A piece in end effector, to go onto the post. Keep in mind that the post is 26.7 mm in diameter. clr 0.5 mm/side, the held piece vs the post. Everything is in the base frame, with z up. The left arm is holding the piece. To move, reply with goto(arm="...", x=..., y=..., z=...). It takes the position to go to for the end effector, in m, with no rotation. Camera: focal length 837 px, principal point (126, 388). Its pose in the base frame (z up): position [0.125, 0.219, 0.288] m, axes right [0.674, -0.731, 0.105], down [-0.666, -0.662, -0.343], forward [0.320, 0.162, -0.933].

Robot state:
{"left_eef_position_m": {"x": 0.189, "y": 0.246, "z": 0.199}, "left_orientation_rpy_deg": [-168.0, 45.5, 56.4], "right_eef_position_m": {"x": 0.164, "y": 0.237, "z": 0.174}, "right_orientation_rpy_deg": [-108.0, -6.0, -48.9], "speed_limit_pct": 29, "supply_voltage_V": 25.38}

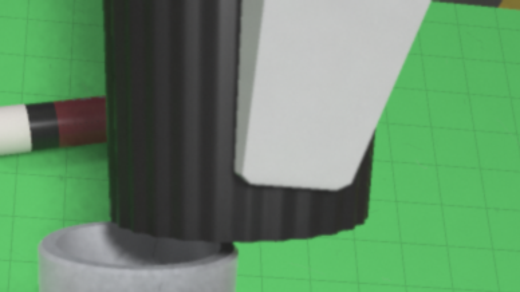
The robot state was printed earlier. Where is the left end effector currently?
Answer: {"x": 0.189, "y": 0.246, "z": 0.199}
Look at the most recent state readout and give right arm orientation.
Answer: [-108.0, -6.0, -48.9]
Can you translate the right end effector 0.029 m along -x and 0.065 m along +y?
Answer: goto(arm="right", x=0.135, y=0.302, z=0.174)
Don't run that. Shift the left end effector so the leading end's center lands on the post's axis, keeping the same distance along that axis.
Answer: goto(arm="left", x=0.180, y=0.255, z=0.199)
